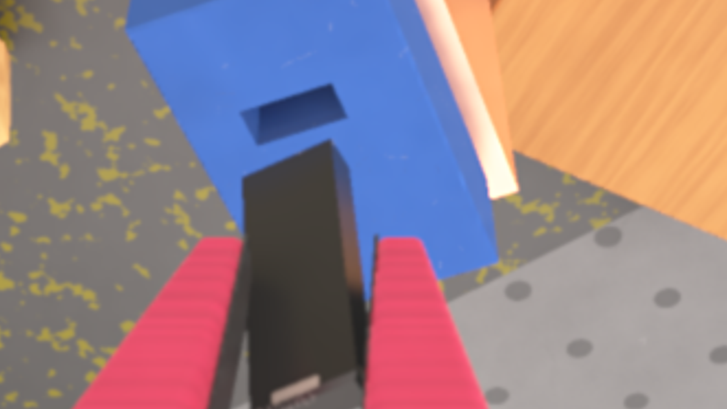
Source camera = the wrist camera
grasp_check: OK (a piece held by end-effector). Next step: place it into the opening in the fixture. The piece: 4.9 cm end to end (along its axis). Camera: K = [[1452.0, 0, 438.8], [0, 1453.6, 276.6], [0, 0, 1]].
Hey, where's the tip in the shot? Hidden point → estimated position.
(295, 169)

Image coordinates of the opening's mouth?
(293, 115)

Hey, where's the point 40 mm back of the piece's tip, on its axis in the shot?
(310, 358)

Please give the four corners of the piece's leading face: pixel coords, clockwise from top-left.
(248, 175), (328, 140), (342, 162), (263, 197)

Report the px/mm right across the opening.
6.2

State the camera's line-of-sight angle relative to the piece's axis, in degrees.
37 degrees

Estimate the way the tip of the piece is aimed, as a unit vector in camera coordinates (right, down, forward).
[-0.12, -0.66, 0.74]

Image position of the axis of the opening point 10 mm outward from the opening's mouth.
(292, 152)

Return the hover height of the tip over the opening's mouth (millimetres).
20.2 mm

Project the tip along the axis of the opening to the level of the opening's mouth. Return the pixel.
(297, 91)

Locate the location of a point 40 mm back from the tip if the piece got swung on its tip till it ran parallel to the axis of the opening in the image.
(289, 361)

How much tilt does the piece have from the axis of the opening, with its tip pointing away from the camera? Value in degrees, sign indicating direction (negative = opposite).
1

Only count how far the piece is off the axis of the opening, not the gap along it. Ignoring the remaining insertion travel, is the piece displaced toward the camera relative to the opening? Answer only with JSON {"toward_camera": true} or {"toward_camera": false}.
{"toward_camera": true}

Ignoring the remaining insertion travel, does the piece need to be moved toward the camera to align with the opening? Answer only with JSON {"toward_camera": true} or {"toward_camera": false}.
{"toward_camera": false}

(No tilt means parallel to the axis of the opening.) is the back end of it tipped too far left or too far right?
right

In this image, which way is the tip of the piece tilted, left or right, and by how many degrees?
Left, 4 degrees

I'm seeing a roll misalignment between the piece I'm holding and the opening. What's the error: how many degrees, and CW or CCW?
5° CCW

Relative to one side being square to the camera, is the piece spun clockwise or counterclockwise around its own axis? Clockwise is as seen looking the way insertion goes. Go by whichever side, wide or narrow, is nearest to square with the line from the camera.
Counterclockwise

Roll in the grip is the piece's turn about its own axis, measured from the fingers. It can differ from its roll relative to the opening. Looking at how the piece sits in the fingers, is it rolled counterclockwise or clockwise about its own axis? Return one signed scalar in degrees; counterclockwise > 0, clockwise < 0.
24
